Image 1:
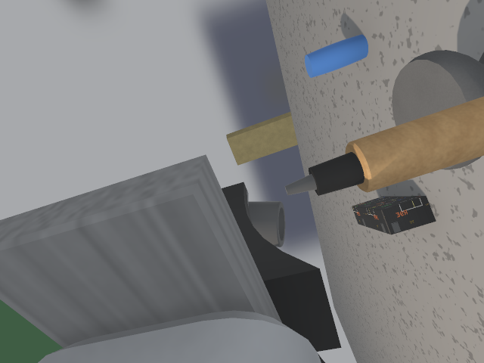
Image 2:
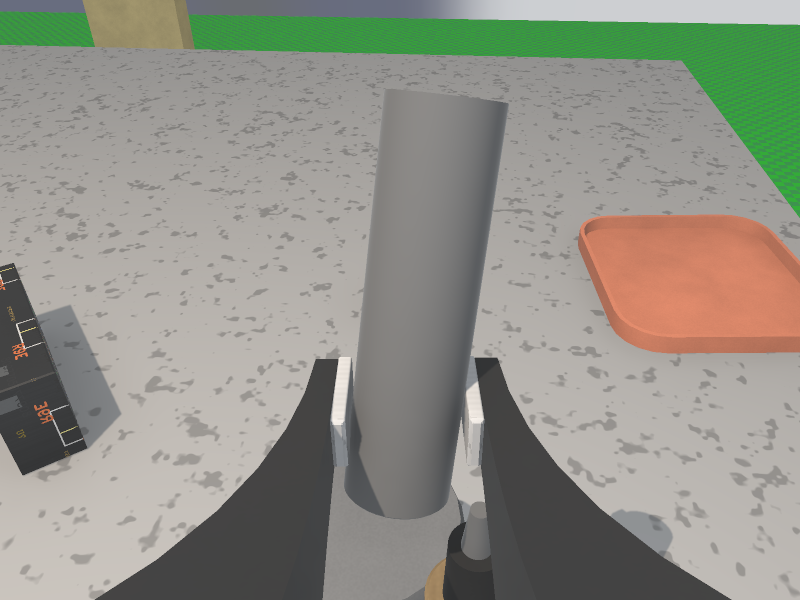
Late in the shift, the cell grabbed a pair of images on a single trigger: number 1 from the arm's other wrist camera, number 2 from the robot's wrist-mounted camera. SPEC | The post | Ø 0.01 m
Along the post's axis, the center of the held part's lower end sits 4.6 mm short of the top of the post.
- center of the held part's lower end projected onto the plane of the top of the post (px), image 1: (295, 219)
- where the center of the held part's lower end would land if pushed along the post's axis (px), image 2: (396, 509)
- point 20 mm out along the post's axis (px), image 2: (489, 411)

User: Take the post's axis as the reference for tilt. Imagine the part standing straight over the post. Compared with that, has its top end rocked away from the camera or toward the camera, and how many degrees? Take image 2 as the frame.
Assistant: Away from the camera, 20 degrees.

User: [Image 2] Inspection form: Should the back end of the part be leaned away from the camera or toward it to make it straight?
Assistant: The back end should be leaned 20° toward the camera.
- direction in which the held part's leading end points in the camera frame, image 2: [-0.11, 0.96, 0.27]

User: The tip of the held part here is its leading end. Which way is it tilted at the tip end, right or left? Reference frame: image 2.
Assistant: left

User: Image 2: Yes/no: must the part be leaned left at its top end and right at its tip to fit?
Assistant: yes
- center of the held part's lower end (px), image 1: (281, 223)
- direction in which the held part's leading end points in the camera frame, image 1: [0.95, -0.03, -0.32]
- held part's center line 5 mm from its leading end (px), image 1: (267, 223)
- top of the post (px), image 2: (480, 509)
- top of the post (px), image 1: (286, 190)
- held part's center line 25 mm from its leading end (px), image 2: (417, 322)
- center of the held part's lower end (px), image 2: (396, 488)
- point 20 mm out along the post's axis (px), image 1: (225, 210)
